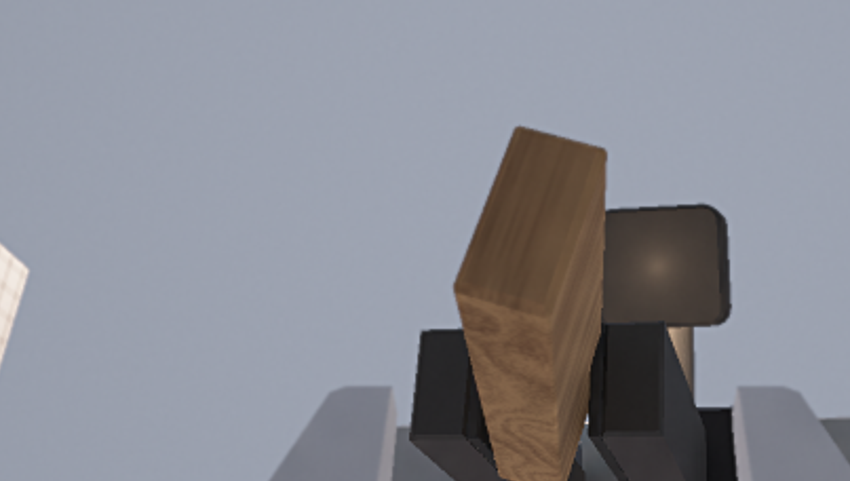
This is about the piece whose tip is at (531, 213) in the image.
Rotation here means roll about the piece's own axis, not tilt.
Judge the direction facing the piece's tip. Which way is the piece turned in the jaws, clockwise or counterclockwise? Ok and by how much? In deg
clockwise, 15°
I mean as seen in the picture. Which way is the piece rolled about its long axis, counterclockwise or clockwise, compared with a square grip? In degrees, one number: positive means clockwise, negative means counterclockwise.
15
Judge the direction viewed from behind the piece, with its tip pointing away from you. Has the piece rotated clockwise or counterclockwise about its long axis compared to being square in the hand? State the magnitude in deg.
counterclockwise, 15°
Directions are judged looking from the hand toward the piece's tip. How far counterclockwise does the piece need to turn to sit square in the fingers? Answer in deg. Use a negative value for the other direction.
-15
